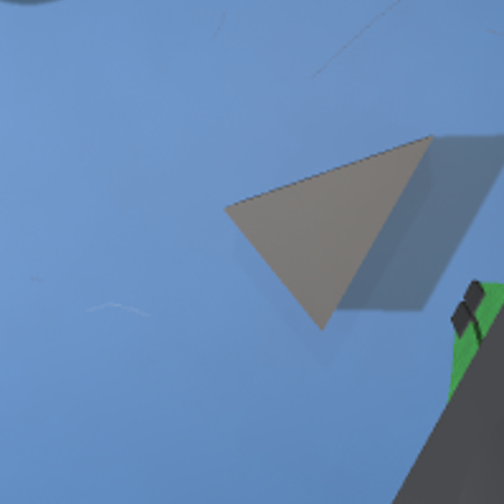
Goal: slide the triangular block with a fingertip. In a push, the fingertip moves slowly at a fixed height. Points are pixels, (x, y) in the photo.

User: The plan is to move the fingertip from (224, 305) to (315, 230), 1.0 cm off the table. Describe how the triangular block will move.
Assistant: It slides along with almost no turn.
